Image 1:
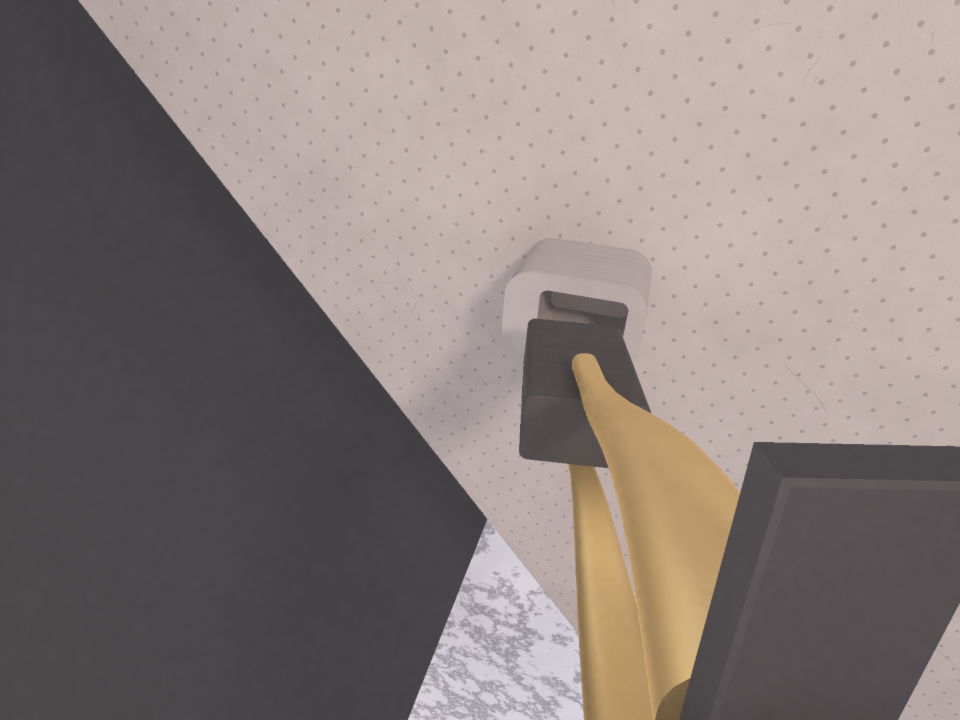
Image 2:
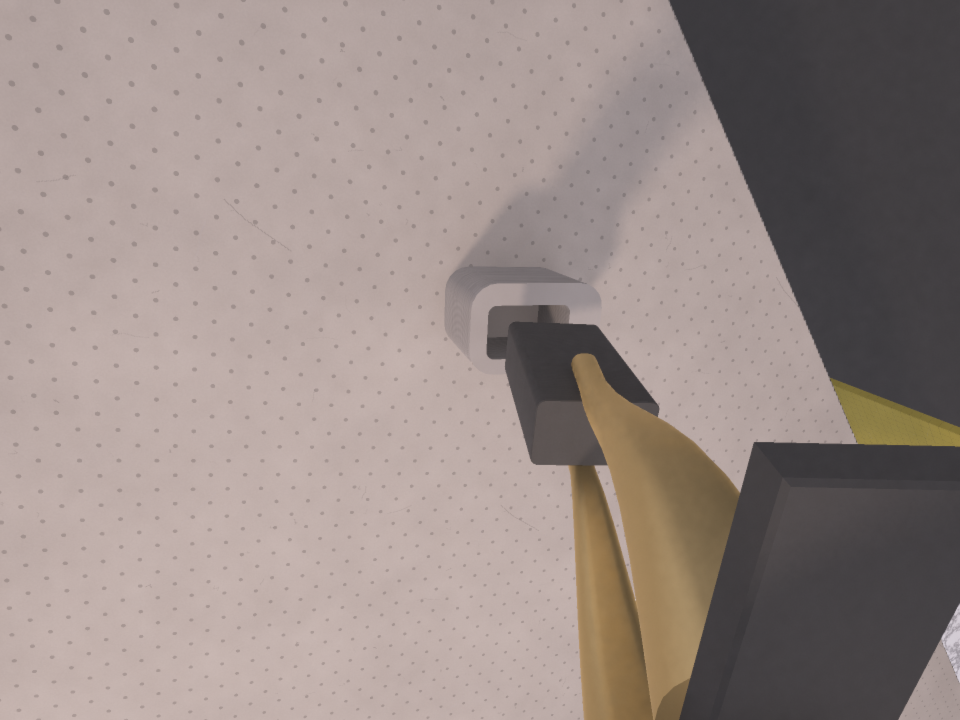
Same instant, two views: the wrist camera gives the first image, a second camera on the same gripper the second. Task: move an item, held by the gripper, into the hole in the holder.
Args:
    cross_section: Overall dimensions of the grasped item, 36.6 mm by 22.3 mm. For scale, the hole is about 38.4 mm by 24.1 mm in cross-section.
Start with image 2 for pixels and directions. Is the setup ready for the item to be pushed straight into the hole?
Not yet. Swing the item's tail end 12° to the right and 6° toward the top of the picture, pivoting on its tip. Then push it straight in.

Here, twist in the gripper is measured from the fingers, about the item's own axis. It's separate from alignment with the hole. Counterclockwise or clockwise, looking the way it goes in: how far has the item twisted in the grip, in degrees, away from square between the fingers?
clockwise, 3 degrees

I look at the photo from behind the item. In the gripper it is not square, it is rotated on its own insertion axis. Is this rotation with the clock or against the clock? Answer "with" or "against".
with

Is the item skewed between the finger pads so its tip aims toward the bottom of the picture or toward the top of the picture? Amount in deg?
0°
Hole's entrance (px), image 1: (580, 321)
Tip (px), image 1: (571, 348)
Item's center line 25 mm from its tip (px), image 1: (575, 375)
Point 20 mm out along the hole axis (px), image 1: (573, 342)
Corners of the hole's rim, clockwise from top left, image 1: (540, 289), (629, 304), (619, 353), (535, 337)
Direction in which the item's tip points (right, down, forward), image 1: [0.09, -0.41, 0.91]
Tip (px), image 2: (551, 348)
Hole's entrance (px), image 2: (528, 332)
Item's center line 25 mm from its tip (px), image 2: (565, 376)
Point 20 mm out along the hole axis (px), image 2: (546, 344)
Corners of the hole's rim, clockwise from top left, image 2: (488, 305), (570, 304), (565, 356), (485, 359)
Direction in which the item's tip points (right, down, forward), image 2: [-0.08, -0.41, 0.91]
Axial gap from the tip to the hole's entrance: 2.53 cm
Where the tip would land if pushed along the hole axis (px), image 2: (528, 332)
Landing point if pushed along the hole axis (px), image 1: (580, 320)
